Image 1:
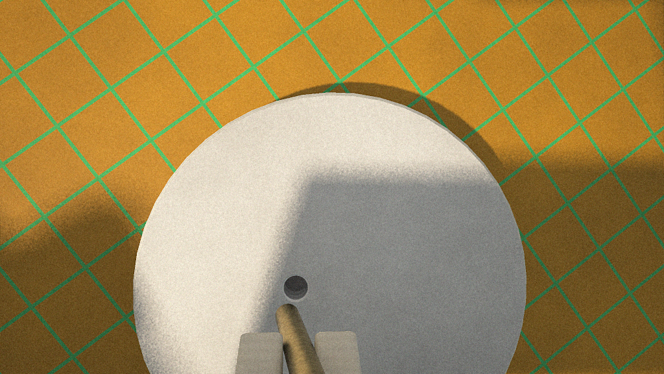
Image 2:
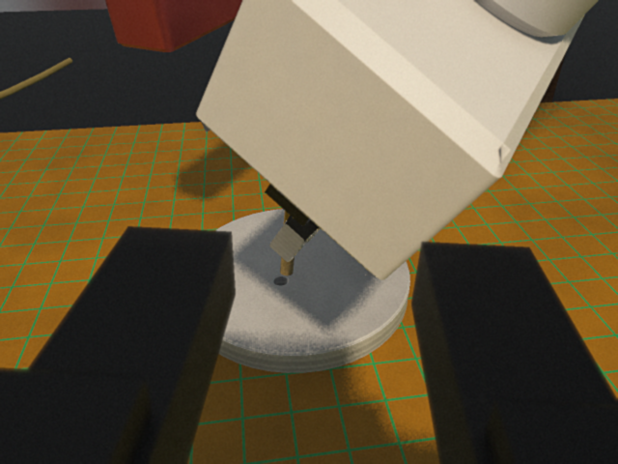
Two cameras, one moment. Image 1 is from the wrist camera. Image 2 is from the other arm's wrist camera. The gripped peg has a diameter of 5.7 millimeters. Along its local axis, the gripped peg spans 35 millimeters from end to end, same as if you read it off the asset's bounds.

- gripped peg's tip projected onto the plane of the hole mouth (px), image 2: (287, 285)

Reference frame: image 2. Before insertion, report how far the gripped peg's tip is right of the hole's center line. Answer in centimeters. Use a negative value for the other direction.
0.27

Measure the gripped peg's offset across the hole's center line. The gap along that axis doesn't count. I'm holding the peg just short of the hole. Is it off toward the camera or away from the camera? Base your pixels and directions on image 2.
It's off toward the camera.

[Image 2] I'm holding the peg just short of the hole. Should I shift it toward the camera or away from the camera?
I should shift it away from the camera.

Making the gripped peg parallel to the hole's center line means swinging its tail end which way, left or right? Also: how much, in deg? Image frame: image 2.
5° left
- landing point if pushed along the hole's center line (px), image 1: (287, 305)
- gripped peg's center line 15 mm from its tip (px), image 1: (295, 341)
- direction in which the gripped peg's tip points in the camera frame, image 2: [-0.09, 0.88, 0.47]
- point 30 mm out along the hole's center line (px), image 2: (278, 224)
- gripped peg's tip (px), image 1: (287, 315)
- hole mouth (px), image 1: (295, 288)
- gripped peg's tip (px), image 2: (286, 272)
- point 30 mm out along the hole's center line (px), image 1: (295, 330)
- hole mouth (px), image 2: (280, 280)
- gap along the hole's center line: 0.78 cm

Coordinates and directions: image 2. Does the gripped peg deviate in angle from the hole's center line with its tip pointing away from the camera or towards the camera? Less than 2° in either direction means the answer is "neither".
towards

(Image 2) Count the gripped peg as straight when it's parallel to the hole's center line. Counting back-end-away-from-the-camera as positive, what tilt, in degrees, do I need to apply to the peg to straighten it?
-6 degrees
